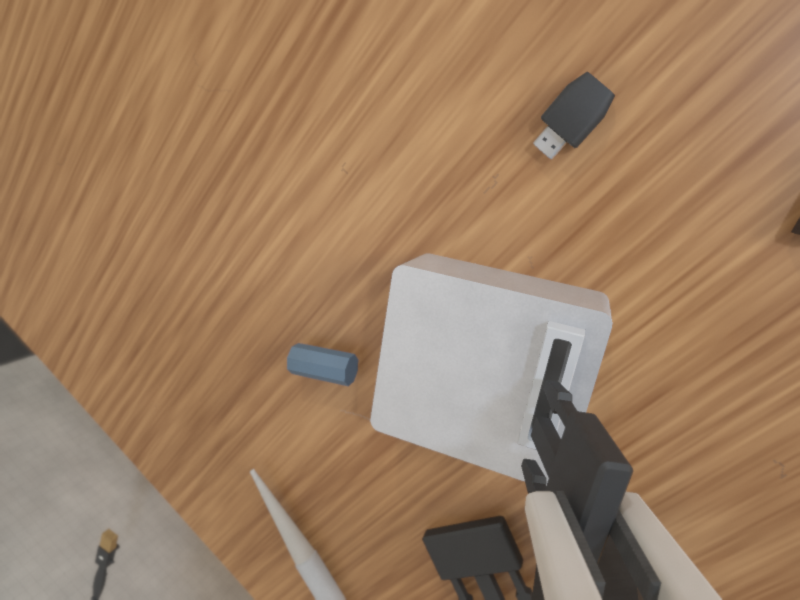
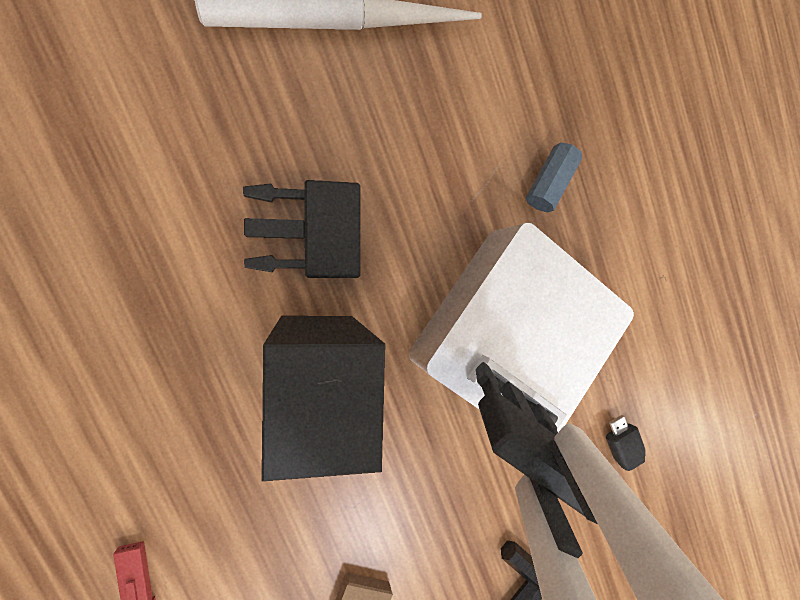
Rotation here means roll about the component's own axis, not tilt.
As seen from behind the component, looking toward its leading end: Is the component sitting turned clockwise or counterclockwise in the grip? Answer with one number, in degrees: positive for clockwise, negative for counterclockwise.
10
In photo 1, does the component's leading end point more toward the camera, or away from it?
away
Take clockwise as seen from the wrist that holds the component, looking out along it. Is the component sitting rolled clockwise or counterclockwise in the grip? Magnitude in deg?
clockwise, 10 degrees
